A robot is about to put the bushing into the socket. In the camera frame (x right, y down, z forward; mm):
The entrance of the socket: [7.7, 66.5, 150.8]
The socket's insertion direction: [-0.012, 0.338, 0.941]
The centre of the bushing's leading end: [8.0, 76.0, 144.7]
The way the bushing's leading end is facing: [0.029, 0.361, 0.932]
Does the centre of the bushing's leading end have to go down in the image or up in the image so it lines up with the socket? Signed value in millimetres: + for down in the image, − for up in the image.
-11.0

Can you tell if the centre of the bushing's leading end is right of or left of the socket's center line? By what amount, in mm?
right, 0.2 mm

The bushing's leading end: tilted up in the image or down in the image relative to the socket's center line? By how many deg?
down, 1°

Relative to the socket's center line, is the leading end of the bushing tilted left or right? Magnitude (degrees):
right, 2°
